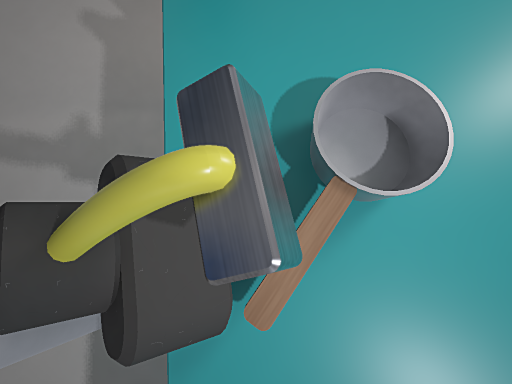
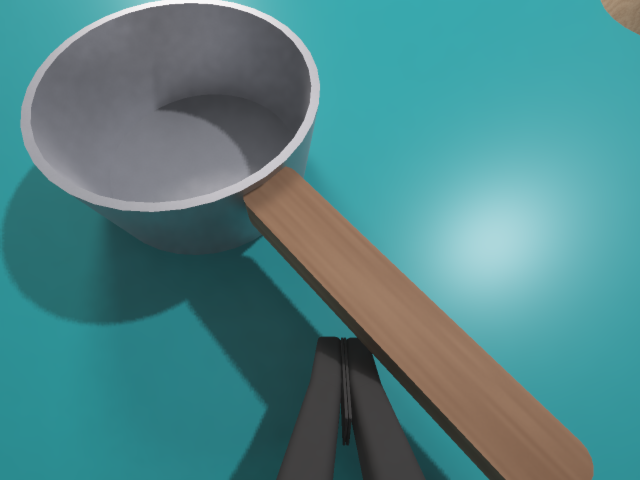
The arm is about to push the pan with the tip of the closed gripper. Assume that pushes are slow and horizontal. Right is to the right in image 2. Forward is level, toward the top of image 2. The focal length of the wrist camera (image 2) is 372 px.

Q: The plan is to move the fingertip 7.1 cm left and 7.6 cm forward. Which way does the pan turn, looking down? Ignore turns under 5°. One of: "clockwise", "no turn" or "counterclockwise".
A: clockwise
